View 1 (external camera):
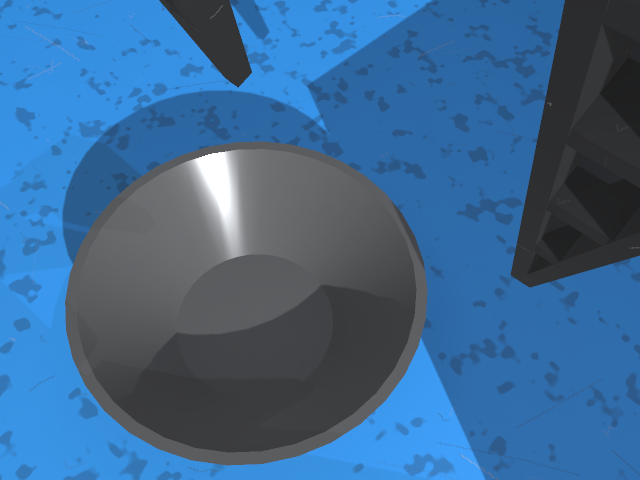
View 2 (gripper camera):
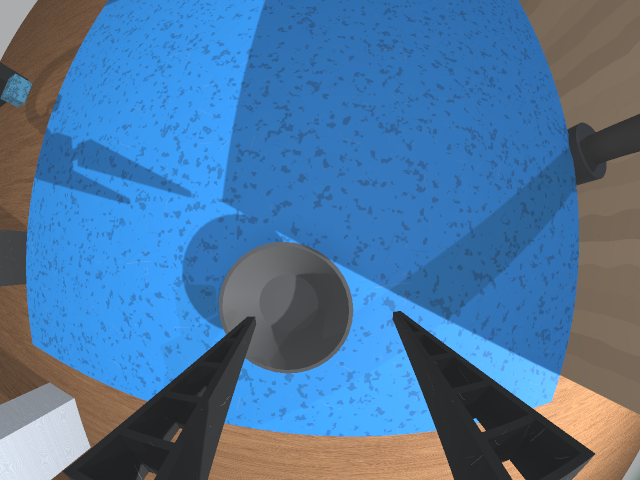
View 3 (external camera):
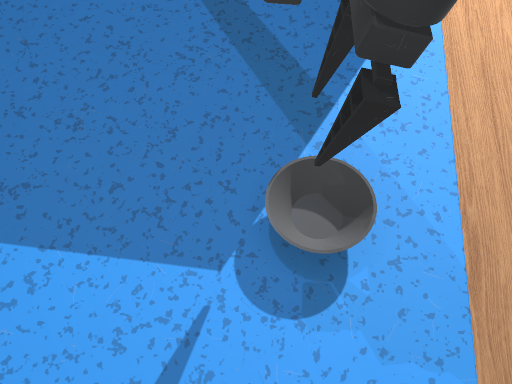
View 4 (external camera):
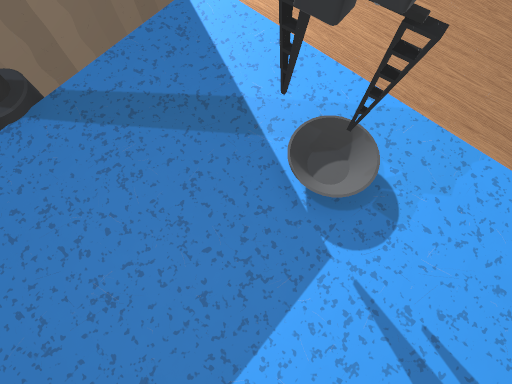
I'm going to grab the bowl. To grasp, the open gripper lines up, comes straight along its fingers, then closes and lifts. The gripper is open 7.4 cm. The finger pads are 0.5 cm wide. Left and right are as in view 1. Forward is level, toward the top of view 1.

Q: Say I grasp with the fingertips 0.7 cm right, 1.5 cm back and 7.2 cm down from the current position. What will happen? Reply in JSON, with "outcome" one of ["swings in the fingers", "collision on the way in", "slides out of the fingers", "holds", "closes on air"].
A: {"outcome": "closes on air"}
